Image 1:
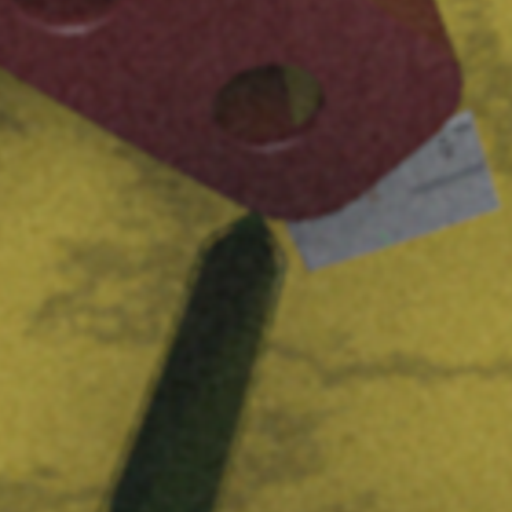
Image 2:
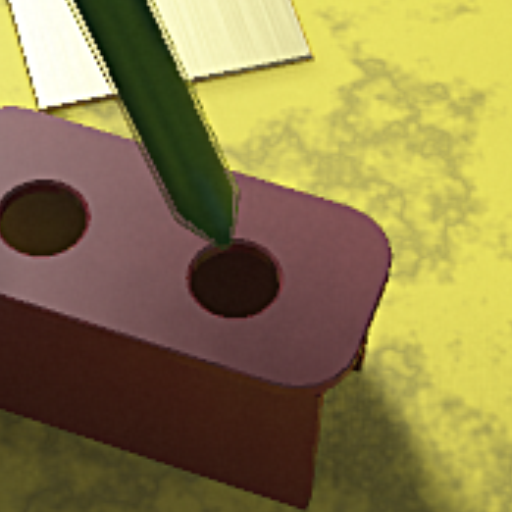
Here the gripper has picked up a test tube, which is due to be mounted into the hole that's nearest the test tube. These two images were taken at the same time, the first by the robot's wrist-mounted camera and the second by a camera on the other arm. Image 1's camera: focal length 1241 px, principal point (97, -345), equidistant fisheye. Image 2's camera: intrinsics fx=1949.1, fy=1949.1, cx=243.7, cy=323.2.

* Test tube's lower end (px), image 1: (254, 219)
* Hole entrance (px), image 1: (268, 109)
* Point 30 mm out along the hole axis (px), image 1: (297, 278)
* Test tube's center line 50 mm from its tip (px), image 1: (163, 500)
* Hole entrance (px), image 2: (235, 278)
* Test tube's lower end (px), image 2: (225, 243)
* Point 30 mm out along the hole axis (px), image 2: (239, 166)
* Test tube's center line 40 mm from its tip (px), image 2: (137, 57)
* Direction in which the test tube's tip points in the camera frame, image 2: [0.30, 0.61, 0.73]
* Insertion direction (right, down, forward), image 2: [-0.03, 0.54, 0.84]
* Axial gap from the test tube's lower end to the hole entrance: 16.7 mm
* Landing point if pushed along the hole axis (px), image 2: (223, 302)
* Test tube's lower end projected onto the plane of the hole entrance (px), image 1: (242, 131)
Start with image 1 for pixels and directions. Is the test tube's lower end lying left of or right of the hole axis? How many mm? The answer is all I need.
Left, 3.9 mm
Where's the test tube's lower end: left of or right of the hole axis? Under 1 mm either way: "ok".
Left
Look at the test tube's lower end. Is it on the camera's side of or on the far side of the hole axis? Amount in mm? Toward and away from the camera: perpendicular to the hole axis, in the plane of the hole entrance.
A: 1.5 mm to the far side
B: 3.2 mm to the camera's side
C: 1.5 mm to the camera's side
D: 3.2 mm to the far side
D
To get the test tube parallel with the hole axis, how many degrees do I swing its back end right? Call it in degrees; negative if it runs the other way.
13
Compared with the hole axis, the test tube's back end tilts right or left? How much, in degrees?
Left, 13°
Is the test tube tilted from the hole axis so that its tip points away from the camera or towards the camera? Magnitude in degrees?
Away, 16°
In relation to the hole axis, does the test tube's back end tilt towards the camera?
Yes
